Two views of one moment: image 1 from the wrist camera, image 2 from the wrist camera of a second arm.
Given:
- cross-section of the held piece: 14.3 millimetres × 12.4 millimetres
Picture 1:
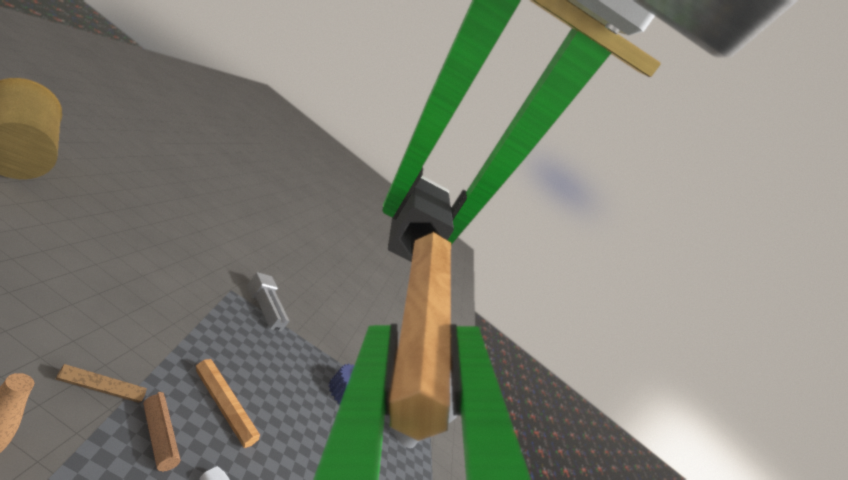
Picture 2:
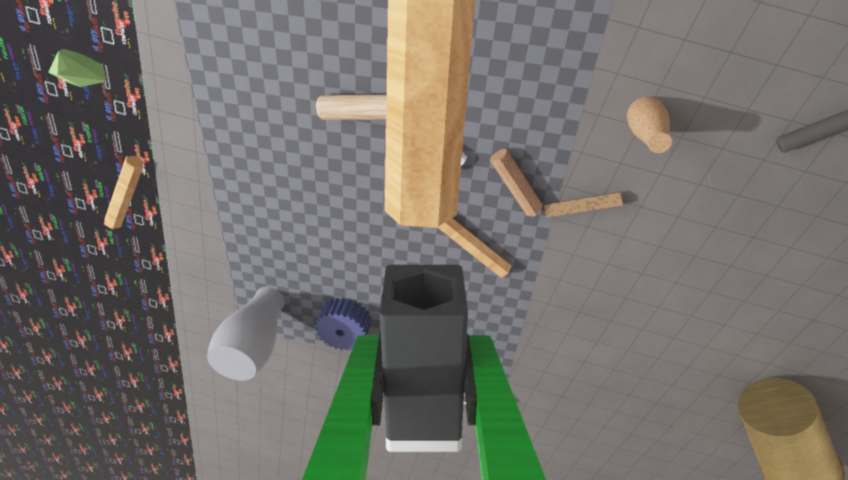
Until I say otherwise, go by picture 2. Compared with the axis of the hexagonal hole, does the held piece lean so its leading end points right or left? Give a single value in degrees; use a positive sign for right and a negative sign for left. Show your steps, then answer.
Leading end at (420, 214)
30 mm back along its center line: (428, 54)
If it were straight, that would be at (420, 54)
The difference has a component of 8.8 px right
At about 5.84 px/mm, that's 8.8 / 5.84 = 1.5 mm
Its rear end leans asin(1.5 / 30) = 3° that way, so its leading end points left
Final answer: -3

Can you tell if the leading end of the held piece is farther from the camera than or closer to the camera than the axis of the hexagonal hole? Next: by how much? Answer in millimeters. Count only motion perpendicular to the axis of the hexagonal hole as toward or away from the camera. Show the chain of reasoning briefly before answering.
Picture 2: leading end at (420, 214), hexagonal hole at (423, 288)
Picture 1: leading end at (432, 250), hexagonal hole at (420, 239)
Let g be the gap along the axis, d the offset away from picture 2's camera, and s the offset to the right in picture 2
s ≈ -0.7 mm
In picture 2 it looks 14.6 mm out along the axis: 0.84 g + 0.55 d = 14.6
In picture 1 it looks 4.0 mm out along the axis: 0.44 g + 0.79 d - 0.43 s = 4.0
Solving: g = 22.5 mm, d = -7.9 mm
Final answer: 7.9 mm closer
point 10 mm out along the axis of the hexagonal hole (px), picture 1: (420, 250)
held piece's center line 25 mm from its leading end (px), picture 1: (429, 287)
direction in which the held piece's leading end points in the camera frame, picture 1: [0.05, -0.43, 0.90]
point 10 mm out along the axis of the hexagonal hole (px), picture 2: (423, 250)
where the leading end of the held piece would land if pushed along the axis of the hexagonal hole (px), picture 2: (420, 307)
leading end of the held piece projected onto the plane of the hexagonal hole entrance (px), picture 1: (431, 224)

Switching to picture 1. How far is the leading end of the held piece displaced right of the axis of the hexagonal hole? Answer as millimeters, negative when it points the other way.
4.4

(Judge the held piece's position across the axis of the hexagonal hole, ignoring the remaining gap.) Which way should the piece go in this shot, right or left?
It should go left.
